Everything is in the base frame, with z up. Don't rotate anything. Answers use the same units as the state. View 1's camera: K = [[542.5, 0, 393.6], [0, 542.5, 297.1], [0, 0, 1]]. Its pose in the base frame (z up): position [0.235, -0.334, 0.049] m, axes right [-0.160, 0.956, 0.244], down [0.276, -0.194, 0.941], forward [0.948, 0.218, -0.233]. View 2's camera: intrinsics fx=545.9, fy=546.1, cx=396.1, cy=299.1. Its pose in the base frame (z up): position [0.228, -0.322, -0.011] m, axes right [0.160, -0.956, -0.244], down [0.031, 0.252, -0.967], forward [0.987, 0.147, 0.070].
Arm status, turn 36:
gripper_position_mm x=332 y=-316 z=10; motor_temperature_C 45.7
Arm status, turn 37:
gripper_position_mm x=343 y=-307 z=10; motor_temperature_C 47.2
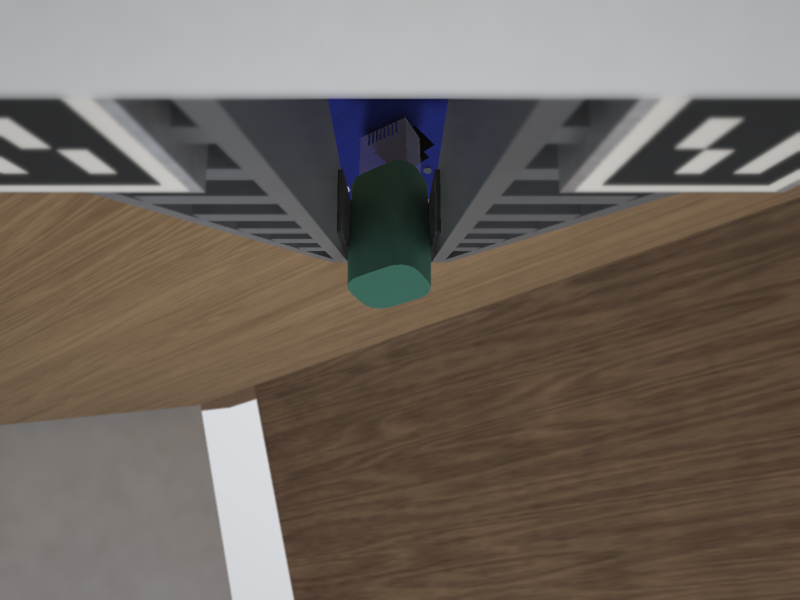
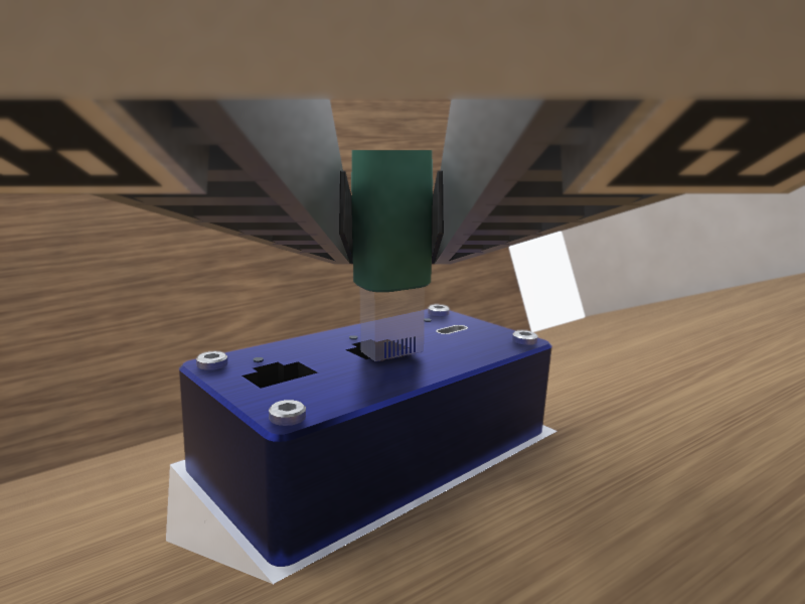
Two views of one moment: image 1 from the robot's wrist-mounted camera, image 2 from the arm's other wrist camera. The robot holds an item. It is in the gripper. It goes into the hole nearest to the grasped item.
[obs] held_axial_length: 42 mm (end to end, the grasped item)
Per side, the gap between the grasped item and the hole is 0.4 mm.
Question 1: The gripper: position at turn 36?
x=332 y=-316 z=10
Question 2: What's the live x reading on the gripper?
343
